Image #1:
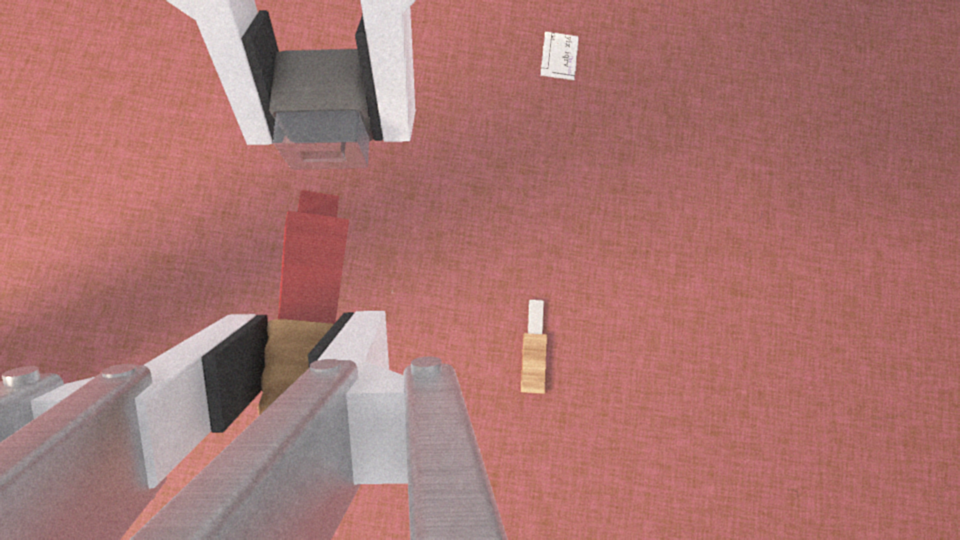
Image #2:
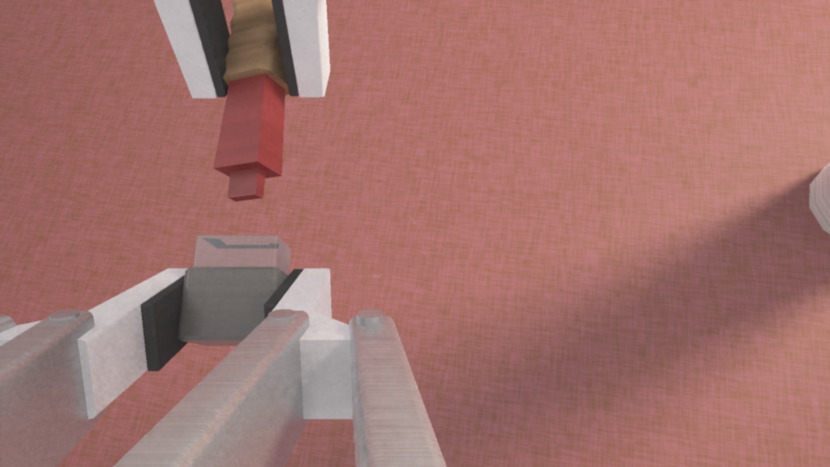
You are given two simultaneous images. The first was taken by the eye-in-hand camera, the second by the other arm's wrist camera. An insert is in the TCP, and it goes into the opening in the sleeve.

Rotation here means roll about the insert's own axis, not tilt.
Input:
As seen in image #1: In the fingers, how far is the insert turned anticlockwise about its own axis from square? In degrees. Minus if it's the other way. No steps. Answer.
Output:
-22
